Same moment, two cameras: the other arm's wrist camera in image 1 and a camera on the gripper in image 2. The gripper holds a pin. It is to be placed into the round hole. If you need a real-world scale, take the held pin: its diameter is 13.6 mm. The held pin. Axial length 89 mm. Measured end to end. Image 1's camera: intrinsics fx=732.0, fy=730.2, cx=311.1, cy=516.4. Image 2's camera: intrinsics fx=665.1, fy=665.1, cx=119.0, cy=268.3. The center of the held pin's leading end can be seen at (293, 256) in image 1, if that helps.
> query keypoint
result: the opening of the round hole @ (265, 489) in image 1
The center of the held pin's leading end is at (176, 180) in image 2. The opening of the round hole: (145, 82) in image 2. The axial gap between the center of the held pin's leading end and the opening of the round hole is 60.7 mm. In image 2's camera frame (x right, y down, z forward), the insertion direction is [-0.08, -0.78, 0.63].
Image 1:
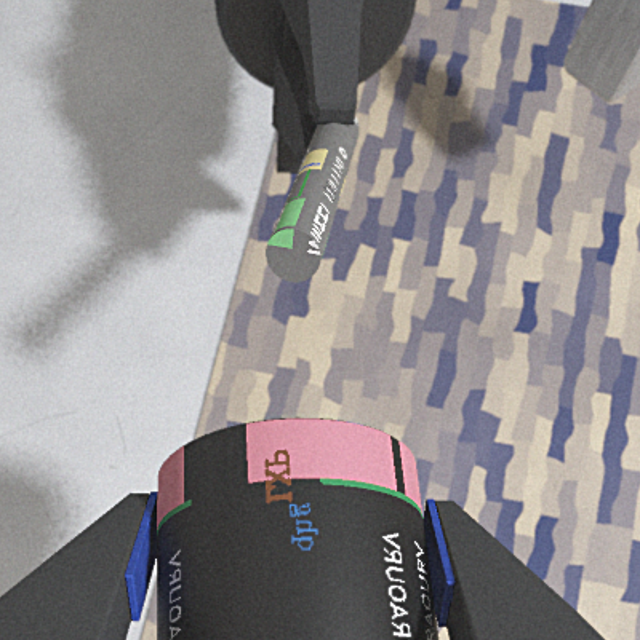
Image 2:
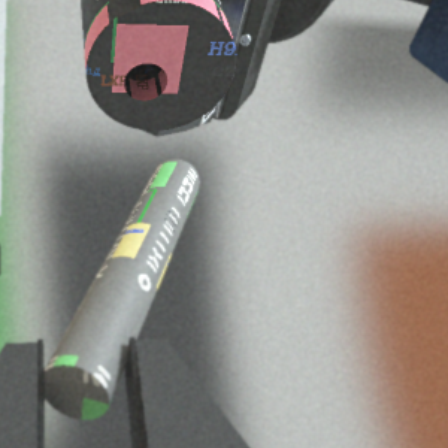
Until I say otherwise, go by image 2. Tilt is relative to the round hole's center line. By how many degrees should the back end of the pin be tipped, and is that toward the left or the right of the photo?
17°, toward the right.
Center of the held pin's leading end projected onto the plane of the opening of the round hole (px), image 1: (310, 484)
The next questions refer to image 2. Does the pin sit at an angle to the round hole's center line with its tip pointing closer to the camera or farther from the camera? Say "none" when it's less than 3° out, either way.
Farther
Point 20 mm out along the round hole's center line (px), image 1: (261, 407)
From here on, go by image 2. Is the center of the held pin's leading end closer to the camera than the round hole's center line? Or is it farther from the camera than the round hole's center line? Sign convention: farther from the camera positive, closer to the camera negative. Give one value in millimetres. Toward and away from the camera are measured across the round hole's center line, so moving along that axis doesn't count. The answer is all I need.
-8.7
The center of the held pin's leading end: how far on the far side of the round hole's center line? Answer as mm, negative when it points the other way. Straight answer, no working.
-8.7
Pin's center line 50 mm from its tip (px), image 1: (322, 176)
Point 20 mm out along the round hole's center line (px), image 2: (151, 117)
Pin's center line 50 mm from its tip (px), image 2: (130, 276)
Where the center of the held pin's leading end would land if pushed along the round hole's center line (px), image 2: (153, 59)
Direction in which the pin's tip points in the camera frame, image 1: [-0.15, 0.71, -0.69]
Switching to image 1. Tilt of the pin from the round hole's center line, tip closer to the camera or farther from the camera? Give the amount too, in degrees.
Closer, 23°
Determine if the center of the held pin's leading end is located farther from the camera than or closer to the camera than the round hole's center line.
Closer
